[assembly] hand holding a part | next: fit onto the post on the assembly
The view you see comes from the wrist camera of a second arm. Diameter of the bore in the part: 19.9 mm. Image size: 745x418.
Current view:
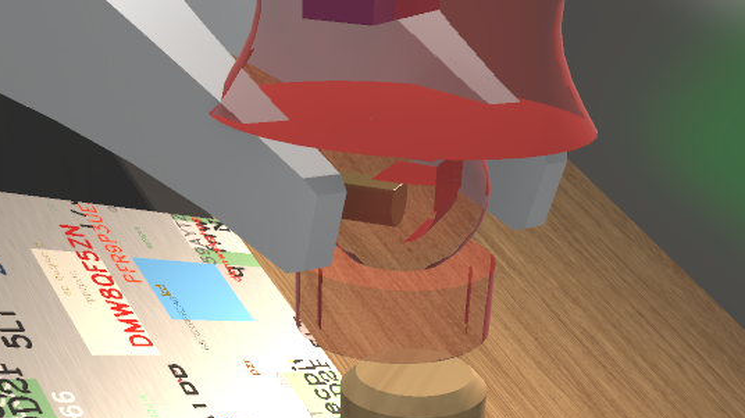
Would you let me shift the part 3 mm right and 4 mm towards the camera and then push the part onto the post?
Yes. It's already straight, so go ahead.

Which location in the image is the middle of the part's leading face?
[392, 323]

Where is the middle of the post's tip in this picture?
[414, 371]

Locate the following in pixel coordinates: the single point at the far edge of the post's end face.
[414, 348]

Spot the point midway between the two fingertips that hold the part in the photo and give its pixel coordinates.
[445, 212]

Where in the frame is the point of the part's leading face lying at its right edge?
[488, 329]

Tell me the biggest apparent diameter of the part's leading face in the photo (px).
193

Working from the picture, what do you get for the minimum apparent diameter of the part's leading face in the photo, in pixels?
75

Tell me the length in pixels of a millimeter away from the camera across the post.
3.1

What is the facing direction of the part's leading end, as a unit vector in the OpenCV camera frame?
[-0.07, 0.90, 0.43]

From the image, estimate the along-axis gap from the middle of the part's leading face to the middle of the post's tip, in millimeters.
5

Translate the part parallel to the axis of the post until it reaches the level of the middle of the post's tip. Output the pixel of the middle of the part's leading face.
[391, 356]
